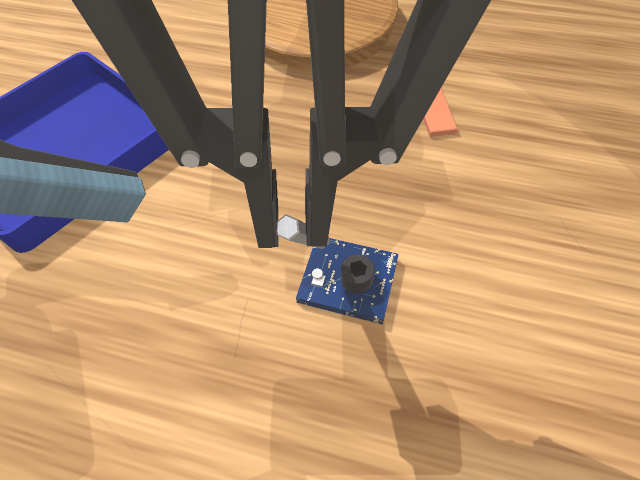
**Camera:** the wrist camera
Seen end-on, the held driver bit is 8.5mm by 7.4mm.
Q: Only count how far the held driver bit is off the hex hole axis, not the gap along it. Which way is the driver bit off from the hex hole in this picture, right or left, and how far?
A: Left, 17.8 mm

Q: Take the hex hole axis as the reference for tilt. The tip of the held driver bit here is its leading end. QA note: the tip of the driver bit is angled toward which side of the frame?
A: Right

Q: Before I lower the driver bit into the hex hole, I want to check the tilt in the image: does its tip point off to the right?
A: Yes

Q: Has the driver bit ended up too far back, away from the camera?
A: Yes

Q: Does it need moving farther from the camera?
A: No.

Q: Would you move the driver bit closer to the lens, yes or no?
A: Yes

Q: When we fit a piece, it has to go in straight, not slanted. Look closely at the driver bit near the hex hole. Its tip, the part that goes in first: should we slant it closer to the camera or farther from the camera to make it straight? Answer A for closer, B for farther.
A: A

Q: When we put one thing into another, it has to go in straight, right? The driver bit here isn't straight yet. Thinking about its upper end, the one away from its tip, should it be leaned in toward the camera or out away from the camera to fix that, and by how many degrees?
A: Out away from the camera, 28 degrees.

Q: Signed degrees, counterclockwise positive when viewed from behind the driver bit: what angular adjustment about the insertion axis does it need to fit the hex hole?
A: -19

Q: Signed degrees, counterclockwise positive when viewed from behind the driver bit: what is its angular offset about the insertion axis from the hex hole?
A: +19

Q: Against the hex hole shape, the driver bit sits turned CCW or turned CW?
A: CCW
